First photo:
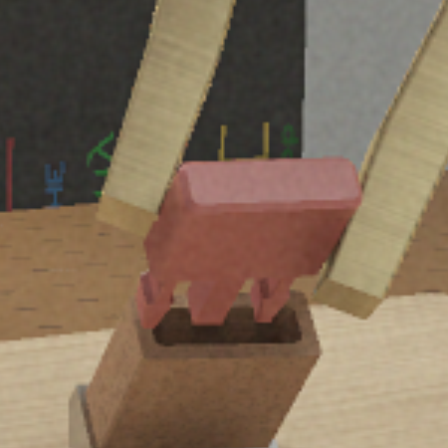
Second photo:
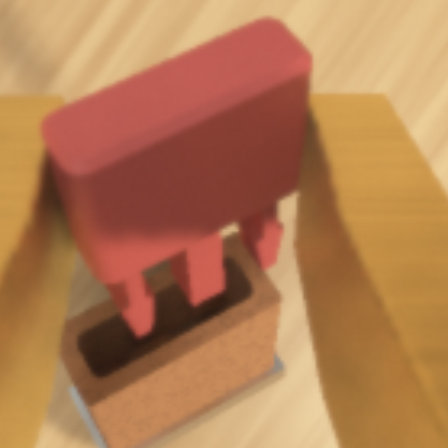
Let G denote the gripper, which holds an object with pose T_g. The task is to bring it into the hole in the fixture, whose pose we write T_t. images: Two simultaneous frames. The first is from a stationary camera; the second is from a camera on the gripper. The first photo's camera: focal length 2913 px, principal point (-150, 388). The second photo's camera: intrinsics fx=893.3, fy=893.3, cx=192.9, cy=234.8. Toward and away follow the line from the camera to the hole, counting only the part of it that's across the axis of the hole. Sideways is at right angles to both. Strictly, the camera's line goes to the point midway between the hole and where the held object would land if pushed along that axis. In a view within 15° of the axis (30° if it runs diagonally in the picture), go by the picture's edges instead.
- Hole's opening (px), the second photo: (165, 315)
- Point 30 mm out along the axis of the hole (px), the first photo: (280, 216)
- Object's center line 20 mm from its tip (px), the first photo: (236, 247)
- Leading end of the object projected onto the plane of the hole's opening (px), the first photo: (194, 326)
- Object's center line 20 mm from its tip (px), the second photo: (189, 198)
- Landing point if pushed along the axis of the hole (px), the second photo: (198, 297)

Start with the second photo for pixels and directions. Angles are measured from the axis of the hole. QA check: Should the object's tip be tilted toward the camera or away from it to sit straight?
The tip should be tilted 6.1° away from the camera.

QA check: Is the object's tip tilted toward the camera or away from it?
The tip is tilted 6.1° toward the camera.
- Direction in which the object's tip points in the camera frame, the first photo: [-0.16, 0.46, 0.87]

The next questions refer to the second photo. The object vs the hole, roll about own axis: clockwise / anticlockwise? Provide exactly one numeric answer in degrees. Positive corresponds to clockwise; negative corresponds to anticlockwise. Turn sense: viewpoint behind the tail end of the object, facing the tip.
-0.1
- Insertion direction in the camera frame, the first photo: [-0.18, 0.55, 0.82]
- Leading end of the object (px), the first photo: (203, 309)

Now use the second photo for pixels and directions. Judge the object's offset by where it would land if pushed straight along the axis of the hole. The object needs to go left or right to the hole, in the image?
Left

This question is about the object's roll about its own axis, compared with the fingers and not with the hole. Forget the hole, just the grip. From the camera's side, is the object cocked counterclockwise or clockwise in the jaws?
counterclockwise

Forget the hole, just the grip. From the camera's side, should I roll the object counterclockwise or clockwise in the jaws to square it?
clockwise

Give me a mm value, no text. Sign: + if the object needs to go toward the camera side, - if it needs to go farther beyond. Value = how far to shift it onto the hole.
2.1

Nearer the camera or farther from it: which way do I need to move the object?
Nearer the camera.
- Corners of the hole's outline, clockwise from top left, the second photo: (72, 337), (231, 252), (258, 293), (96, 382)
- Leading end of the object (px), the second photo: (197, 282)
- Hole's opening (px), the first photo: (225, 325)
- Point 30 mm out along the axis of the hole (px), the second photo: (148, 214)

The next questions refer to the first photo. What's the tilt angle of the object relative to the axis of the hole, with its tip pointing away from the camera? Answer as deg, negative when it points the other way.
5.9
